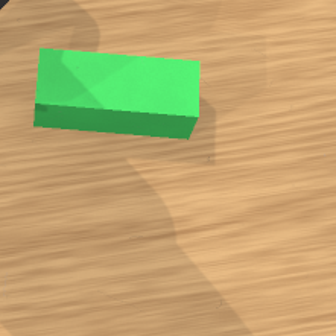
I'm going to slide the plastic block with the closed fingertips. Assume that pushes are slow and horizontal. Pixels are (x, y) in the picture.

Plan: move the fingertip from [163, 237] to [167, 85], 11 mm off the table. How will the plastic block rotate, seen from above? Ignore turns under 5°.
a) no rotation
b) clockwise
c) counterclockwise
c
